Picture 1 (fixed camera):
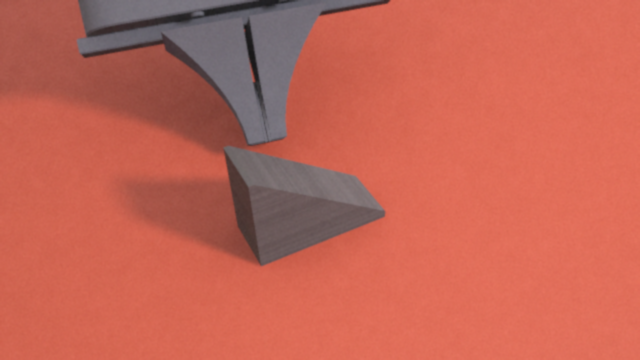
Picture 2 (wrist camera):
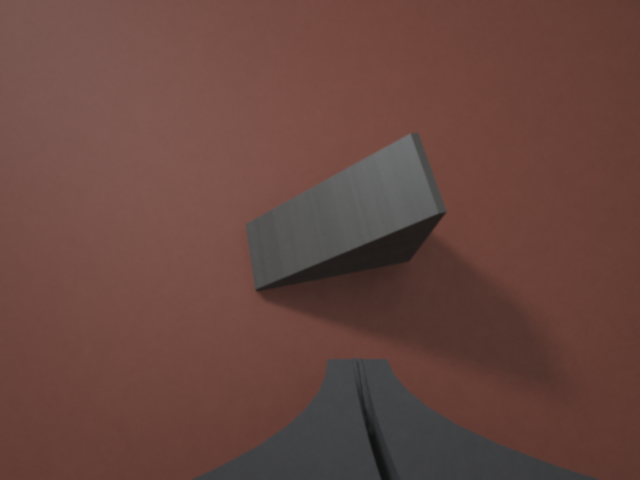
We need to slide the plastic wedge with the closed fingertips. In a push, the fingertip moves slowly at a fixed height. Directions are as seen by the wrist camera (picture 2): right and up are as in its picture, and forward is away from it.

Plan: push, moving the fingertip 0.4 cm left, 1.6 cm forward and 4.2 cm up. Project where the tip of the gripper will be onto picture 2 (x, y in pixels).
(338, 218)

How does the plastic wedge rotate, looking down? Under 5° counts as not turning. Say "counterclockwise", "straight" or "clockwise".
clockwise
